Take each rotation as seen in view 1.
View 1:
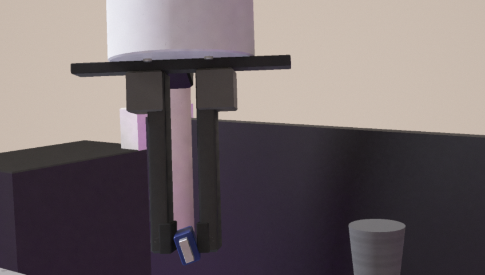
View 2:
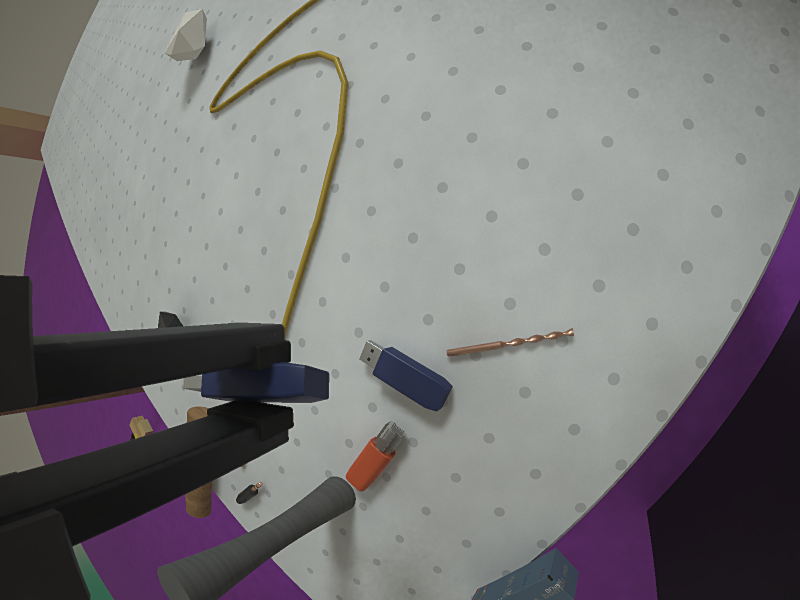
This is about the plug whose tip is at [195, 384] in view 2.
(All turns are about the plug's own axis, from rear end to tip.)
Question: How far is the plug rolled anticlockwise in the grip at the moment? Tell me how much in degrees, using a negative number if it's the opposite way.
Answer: 17
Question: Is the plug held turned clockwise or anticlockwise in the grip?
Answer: anticlockwise
